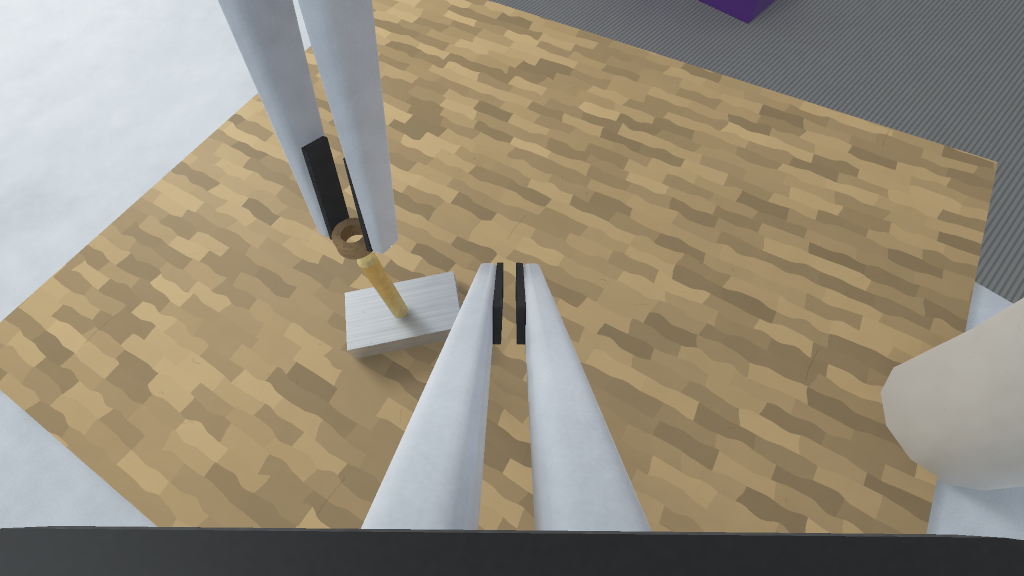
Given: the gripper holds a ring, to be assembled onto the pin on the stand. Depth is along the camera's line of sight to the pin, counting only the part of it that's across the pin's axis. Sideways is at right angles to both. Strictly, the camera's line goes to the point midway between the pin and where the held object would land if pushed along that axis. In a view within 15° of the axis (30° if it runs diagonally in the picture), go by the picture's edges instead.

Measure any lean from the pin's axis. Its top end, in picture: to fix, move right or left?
left
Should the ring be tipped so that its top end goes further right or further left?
left
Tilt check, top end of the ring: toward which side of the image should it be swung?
Left
